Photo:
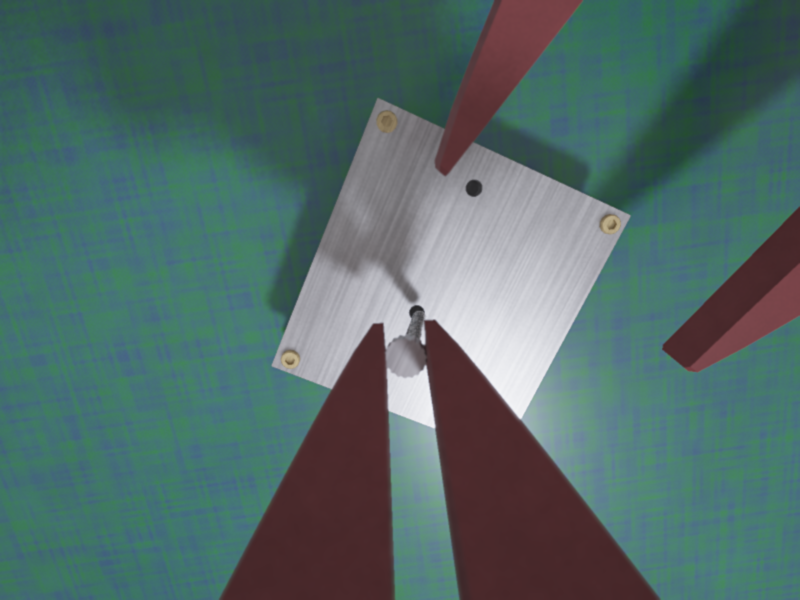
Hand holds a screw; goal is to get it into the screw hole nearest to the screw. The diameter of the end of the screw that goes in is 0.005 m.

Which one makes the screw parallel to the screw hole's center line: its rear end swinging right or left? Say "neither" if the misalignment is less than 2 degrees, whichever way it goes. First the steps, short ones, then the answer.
Tip at [419, 317]
30 mm back along its center line: [407, 351]
If it were straight, that would be at [426, 348]
The difference has a component of 19.0 px left
At about 3.52 px/mm, that's 19.0 / 3.52 = 5.4 mm
Its rear end leans asin(5.4 / 30) = 10° that way, so its tip points right
Answer: right

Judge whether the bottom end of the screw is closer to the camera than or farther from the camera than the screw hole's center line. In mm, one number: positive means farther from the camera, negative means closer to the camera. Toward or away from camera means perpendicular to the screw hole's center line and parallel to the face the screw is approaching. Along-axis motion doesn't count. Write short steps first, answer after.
Tip at [419, 317], screw hole at [416, 312]
Gap along the axis ≈ 8.4 mm
Pushed straight in, it lands at [418, 310]
Its miss has a component of 1.8 px closer to the camera
Scale that way ≈ 2.68 px/mm
Offset = 1.8 / 2.68 = 0.7 mm
Answer: -0.7
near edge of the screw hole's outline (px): [415, 305]
